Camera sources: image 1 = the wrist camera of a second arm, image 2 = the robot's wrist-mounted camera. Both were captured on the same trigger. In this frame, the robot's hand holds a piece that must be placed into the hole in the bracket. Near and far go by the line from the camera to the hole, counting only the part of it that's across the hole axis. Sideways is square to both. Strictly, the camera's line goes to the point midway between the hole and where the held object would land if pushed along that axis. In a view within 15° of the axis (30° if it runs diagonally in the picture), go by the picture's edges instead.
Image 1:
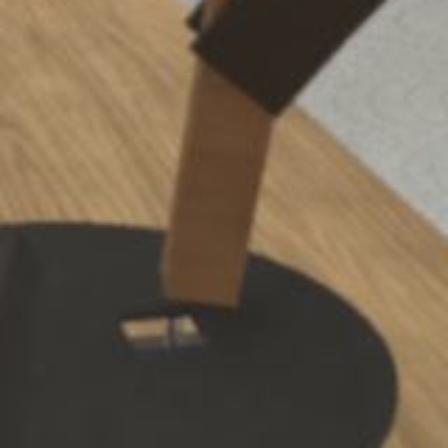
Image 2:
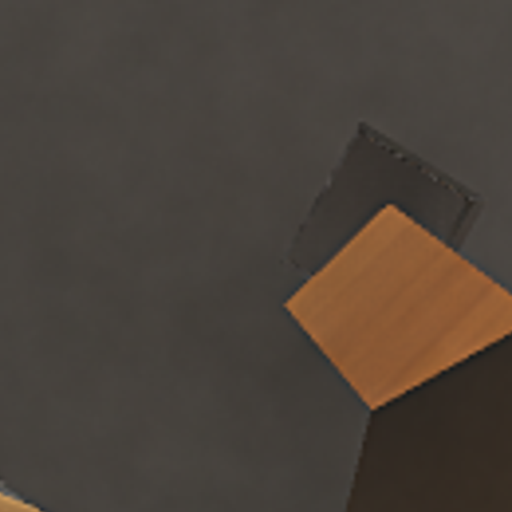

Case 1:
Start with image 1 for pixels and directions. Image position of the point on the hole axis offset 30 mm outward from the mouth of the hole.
(171, 206)
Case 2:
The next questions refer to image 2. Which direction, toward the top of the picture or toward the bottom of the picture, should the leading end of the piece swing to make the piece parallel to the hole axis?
down
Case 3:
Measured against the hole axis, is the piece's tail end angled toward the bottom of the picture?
yes
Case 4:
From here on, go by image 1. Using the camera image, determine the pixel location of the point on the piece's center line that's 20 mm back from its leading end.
(212, 208)
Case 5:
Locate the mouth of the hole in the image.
(164, 325)
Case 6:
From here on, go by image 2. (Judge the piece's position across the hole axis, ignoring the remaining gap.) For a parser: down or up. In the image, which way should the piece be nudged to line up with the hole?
up
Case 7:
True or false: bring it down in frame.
False
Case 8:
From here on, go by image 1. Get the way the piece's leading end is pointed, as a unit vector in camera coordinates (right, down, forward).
[-0.13, 0.86, 0.49]
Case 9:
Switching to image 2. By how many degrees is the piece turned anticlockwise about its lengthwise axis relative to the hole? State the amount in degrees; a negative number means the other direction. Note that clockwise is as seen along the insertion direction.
-15
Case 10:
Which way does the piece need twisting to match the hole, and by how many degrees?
Counterclockwise, 15°
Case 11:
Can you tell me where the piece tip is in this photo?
(383, 300)
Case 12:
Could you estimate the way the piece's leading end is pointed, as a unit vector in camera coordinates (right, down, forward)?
[-0.39, -0.27, 0.88]
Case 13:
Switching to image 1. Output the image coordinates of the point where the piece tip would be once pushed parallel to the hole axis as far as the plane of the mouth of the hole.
(194, 323)
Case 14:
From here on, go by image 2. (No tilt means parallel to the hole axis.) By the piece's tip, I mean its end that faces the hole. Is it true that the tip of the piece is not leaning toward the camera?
Yes
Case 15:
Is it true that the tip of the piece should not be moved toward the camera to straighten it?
No
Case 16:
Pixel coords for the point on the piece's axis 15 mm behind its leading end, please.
(422, 338)
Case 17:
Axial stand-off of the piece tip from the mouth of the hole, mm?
9 mm
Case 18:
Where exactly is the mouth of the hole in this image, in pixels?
(386, 231)
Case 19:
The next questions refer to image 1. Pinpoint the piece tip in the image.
(197, 287)
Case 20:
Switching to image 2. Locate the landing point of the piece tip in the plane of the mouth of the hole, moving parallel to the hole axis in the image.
(355, 284)
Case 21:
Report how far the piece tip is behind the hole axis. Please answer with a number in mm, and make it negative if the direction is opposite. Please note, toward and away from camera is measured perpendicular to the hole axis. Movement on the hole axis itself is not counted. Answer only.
0
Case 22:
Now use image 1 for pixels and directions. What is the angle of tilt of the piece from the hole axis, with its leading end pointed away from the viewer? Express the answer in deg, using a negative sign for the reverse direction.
0
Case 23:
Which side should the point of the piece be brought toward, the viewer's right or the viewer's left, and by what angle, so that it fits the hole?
The viewer's right, 6°
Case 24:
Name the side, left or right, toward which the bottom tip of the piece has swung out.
left
